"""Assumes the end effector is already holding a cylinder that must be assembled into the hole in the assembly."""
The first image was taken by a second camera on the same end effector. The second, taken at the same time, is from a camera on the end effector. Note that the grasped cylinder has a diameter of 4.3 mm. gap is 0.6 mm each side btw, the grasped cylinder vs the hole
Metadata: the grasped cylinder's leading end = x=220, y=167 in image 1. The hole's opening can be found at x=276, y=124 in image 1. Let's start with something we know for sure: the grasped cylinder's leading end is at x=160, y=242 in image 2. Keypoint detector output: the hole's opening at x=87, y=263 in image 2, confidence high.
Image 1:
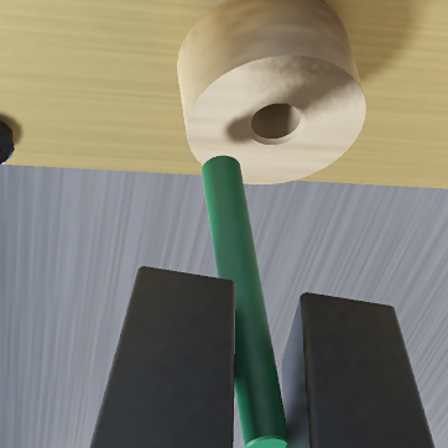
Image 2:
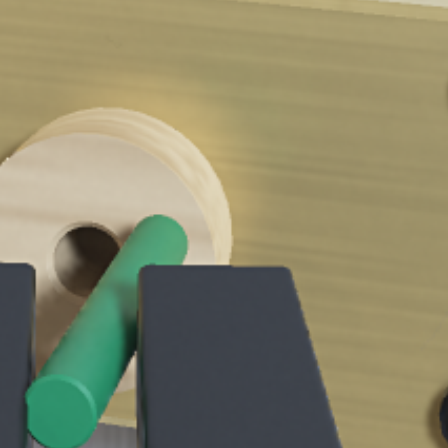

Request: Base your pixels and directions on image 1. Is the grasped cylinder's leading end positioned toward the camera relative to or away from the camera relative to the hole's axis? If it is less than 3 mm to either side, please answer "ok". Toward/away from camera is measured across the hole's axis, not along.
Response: ok
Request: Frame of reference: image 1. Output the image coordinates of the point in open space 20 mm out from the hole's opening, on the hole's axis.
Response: x=306, y=271
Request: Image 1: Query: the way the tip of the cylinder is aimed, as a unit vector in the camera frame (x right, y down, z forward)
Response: [-0.13, -0.85, 0.51]
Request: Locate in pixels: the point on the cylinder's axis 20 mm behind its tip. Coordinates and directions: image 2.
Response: x=108, y=330
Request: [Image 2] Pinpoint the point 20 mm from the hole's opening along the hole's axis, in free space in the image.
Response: x=25, y=351
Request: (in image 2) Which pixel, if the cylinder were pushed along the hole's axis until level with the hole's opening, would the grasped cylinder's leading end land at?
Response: x=167, y=229
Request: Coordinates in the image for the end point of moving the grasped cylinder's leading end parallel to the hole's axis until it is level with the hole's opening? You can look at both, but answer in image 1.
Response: x=216, y=142
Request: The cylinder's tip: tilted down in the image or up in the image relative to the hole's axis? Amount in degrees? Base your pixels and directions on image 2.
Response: 0.0°
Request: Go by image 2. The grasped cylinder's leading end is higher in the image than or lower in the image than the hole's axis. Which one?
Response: Higher
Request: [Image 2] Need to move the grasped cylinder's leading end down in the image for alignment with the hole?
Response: Yes
